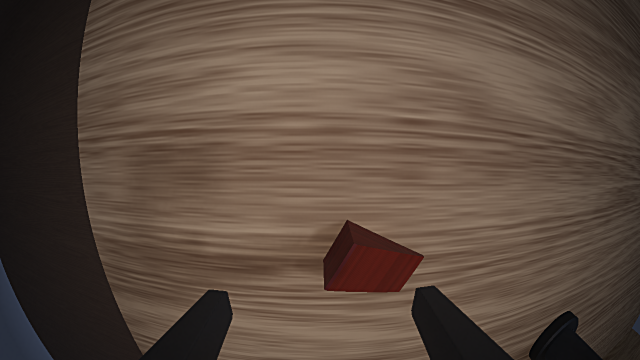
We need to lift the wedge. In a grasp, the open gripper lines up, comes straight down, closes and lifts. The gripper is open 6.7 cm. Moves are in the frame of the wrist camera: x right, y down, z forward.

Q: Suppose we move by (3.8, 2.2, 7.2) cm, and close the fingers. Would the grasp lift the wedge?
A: No

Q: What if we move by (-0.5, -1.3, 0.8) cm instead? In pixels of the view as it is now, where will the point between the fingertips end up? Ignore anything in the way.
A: (307, 266)

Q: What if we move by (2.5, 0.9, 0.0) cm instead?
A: (388, 323)

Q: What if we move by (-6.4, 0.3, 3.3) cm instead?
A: (196, 271)

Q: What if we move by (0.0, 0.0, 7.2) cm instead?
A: (321, 251)
